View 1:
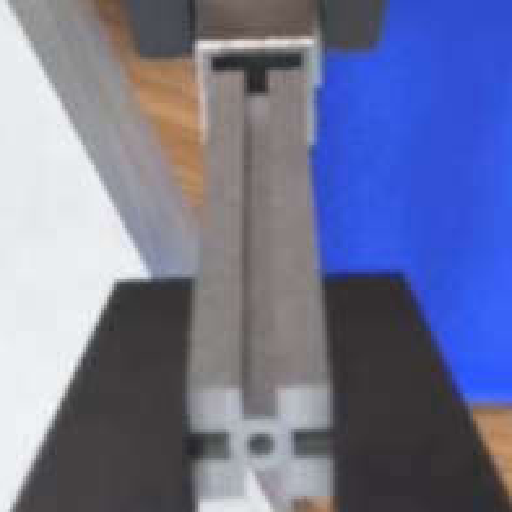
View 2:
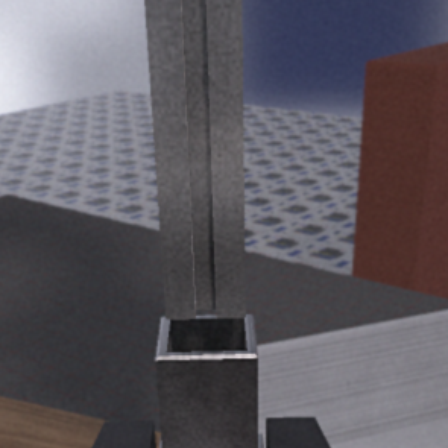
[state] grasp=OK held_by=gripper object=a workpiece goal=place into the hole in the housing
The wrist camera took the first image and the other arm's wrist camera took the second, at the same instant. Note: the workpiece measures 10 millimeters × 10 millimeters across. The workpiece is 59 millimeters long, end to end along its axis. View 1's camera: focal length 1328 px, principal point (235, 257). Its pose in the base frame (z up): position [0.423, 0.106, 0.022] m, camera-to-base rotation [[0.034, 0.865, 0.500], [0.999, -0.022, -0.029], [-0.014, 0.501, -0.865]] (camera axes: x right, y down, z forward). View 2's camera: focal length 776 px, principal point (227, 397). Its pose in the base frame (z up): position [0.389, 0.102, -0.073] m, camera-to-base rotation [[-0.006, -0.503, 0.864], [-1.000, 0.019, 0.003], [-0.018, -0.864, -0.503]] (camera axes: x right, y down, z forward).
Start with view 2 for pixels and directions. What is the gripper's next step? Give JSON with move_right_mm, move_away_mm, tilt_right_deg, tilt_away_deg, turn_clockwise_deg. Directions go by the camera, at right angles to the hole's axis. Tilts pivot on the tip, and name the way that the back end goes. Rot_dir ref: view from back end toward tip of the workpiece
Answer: {"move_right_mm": 0.0, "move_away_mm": 0.0, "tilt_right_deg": 0, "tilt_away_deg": 0, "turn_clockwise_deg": 0}
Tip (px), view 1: (257, 112)
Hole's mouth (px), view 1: (257, 96)
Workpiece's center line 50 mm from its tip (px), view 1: (260, 370)
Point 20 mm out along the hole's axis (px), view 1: (257, 175)
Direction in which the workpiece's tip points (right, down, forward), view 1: [0.01, -0.50, 0.87]
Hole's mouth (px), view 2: (207, 334)
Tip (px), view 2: (206, 302)
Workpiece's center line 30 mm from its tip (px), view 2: (196, 54)
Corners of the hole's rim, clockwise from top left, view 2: (170, 319), (244, 317), (247, 350), (166, 352)
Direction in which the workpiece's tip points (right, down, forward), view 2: [0.02, 0.86, 0.51]
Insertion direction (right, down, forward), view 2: [0.02, 0.87, 0.50]
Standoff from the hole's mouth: 5 mm
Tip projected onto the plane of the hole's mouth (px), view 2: (207, 334)
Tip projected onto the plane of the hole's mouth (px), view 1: (257, 96)
